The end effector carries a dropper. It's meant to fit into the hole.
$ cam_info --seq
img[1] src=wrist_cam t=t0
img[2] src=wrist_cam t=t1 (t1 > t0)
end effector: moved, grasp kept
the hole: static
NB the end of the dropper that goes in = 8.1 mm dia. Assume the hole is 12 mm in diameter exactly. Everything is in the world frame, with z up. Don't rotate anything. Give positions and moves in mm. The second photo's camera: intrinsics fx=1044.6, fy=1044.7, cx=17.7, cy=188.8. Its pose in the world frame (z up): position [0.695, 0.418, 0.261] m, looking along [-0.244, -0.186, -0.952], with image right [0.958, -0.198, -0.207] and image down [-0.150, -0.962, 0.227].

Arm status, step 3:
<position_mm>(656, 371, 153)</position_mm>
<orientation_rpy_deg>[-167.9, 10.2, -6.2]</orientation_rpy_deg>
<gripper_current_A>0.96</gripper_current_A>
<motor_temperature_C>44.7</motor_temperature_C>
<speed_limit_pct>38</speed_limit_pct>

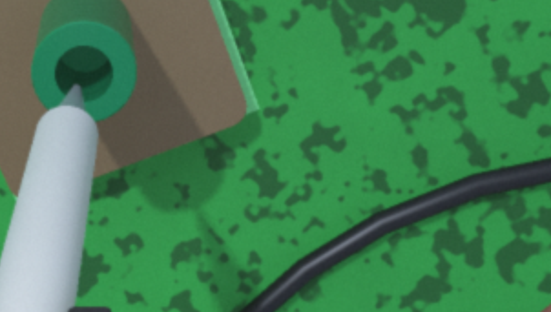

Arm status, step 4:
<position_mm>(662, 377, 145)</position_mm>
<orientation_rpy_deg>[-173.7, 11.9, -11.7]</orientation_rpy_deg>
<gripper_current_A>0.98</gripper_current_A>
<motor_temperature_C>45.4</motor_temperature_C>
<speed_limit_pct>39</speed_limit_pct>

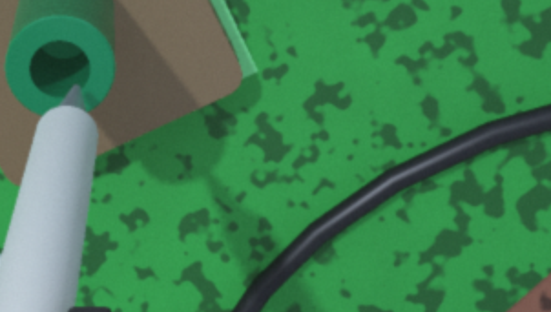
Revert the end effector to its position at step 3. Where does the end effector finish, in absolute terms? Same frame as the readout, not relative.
(656, 371, 153)
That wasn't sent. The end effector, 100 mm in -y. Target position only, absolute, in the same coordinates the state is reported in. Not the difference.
(662, 277, 145)
